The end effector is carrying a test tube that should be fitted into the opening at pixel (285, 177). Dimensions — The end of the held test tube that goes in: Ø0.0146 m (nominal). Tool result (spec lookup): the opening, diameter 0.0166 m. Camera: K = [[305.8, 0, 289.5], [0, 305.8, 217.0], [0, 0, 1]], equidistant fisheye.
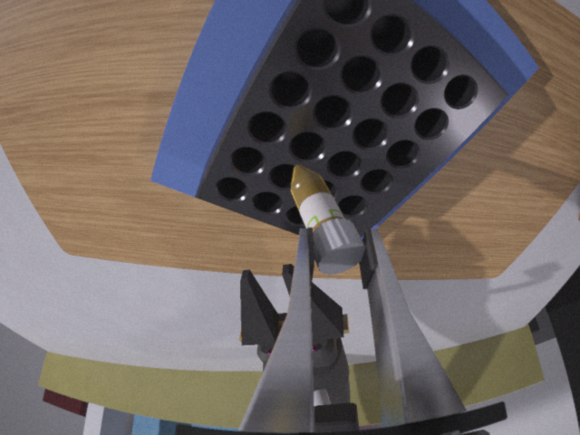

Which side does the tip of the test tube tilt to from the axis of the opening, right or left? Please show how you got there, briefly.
Tip at (298, 167)
50 mm back along its center line: (339, 253)
If it were straight, that would be at (300, 258)
The difference has a component of 39.8 px right
At about 2.85 px/mm, that's 39.8 / 2.85 = 14.0 mm
Its tail end leans asin(14.0 / 50) = 16° that way, so its tip points left
Answer: left

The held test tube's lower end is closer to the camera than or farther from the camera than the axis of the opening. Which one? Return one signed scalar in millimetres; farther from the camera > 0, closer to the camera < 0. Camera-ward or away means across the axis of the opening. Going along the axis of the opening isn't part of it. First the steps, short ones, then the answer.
Tip at (298, 167), opening at (285, 177)
Gap along the axis ≈ 11.9 mm
Pushed straight in, it lands at (297, 152)
Its miss has a component of 25.2 px closer to the camera
Scale that way ≈ 1.56 px/mm
Offset = 25.2 / 1.56 = 16.2 mm
Answer: -16.2

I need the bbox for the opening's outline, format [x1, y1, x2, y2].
[270, 165, 301, 189]

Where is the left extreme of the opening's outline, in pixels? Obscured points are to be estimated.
(270, 177)
